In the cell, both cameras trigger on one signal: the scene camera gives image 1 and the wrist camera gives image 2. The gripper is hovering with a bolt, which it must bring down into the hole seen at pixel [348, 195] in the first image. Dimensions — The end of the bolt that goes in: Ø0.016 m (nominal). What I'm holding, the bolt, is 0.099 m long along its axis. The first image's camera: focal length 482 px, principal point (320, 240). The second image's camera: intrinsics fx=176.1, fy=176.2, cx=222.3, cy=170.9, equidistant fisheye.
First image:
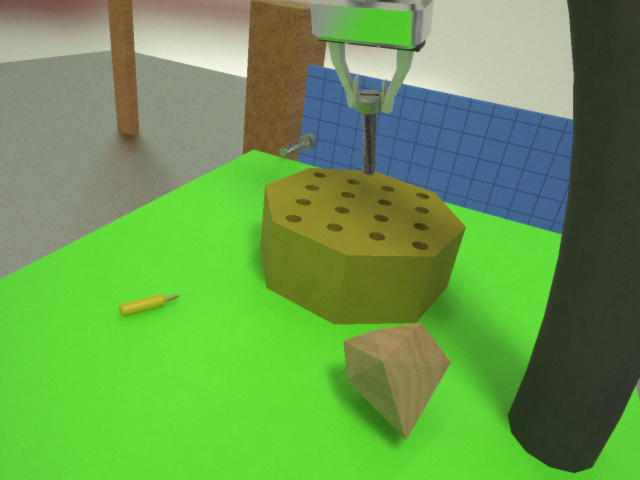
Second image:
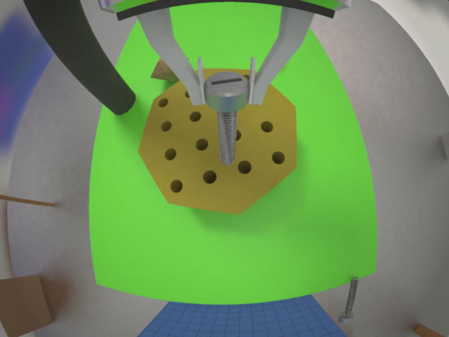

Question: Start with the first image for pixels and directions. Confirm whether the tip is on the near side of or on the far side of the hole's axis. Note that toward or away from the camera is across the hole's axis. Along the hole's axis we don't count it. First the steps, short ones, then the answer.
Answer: The first image: tip at (369, 172), hole at (348, 195)
The second image: tip at (227, 159), hole at (234, 135)
Let g be the gap along the axis, d the offset away from the first image's camera, and s the offset to the right in the first image
s ≈ 19.6 mm
In the first image it looks 31.6 mm out along the axis: 0.92 g + 0.4 d - 0.01 s = 31.6
In the second image it looks -25.5 mm out along the axis: 0.41 g - 0.88 d - 0.23 s = -25.5
Solving: g = 20.1 mm, d = 33.2 mm
So: far side

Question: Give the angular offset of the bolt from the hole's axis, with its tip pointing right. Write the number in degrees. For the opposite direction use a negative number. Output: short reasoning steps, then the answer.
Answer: Tip at (369, 172)
50 mm back along its center line: (369, 135)
If it were straight, that would be at (376, 131)
The difference has a component of 6.8 px left
At about 0.87 px/mm, that's 6.8 / 0.87 = 7.8 mm
Its upper end leans asin(7.8 / 50) = 9° that way, so its tip points right
So: 9

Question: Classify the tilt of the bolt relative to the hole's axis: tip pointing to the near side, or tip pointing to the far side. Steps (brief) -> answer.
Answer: If it were straight, the bolt would be seen about 70° from end-on
It's seen about 57° from end-on
Its upper end leans 70 - 57 = 13° to the near side, so its tip points to the far side
So: far side
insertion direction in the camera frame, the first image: [-0.13, 0.86, 0.49]
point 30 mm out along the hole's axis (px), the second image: (233, 124)
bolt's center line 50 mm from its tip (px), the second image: (227, 128)
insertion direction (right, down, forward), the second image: [0.10, 0.21, 0.97]
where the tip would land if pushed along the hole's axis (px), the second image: (228, 163)
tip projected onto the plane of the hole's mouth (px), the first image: (366, 187)

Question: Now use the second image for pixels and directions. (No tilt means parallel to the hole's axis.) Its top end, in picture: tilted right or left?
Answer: right

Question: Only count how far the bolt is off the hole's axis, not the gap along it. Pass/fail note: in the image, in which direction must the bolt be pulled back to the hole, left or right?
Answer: Right

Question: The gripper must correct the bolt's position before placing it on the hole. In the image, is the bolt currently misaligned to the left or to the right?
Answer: To the left
